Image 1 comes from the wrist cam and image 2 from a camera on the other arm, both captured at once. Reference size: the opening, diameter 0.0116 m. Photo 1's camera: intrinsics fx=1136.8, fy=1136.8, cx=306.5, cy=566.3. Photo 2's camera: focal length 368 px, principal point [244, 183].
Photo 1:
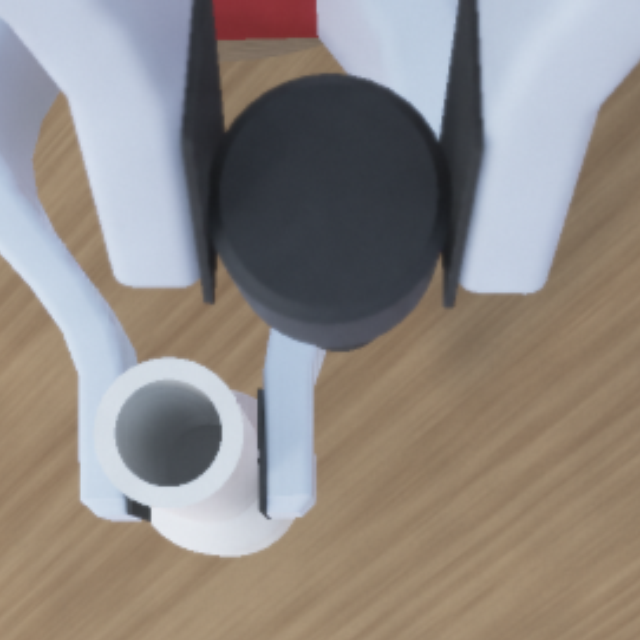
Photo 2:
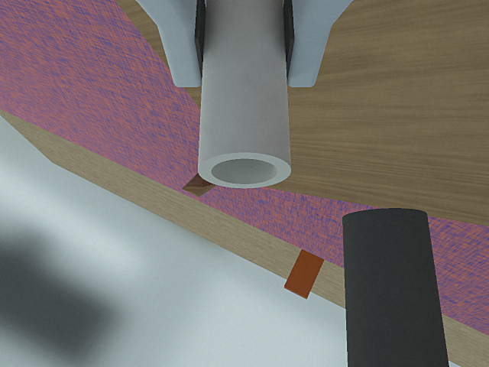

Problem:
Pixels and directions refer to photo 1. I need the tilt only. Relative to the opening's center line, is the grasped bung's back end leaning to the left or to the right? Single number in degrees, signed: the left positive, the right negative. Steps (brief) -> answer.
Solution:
Leading end at [340, 296]
30 mm back along its center line: [331, 225]
If it were straight, that would be at [339, 194]
The difference has a component of 7.9 px to the left
At about 14.07 px/mm, that's 7.9 / 14.07 = 0.6 mm
Its back end leans asin(0.6 / 30) = 1° that way, so its leading end points to the right
Answer: 1

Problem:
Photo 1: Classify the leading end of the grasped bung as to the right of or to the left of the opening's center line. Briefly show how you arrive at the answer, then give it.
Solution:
Leading end at [340, 296], opening at [168, 433]
Gap along the axis ≈ 11.2 mm
Pushed straight in, it lands at [340, 322]
Its miss has a component of 171.9 px to the right
Scale that way ≈ 9.29 px/mm
Offset = 171.9 / 9.29 = 18.5 mm
Answer: right

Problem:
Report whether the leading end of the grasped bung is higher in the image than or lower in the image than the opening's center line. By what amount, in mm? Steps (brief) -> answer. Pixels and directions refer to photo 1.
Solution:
Leading end at [340, 296], opening at [168, 433]
Gap along the axis ≈ 11.2 mm
Pushed straight in, it lands at [340, 322]
Its miss has a component of 110.1 px toward the top of the picture
Scale that way ≈ 9.29 px/mm
Offset = 110.1 / 9.29 = 11.9 mm
Answer: 11.9 mm higher

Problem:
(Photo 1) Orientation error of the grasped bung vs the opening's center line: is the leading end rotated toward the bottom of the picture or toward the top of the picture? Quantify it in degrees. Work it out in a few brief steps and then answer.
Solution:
Leading end at [340, 296]
30 mm back along its center line: [331, 225]
If it were straight, that would be at [339, 194]
The difference has a component of 31.1 px toward the bottom of the picture
At about 14.04 px/mm, that's 31.1 / 14.04 = 2.2 mm
Its back end leans asin(2.2 / 30) = 4° that way, so its leading end points toward the top of the picture
Answer: 4° up
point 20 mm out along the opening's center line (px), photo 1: [134, 405]
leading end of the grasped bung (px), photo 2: [383, 216]
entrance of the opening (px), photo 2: [244, 172]
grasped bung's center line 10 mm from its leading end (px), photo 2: [390, 294]
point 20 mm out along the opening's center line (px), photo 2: [244, 291]
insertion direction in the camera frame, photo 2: [0.00, -0.94, 0.35]
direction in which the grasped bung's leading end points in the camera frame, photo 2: [0.02, -0.96, 0.28]
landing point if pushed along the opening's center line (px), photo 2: [372, 142]
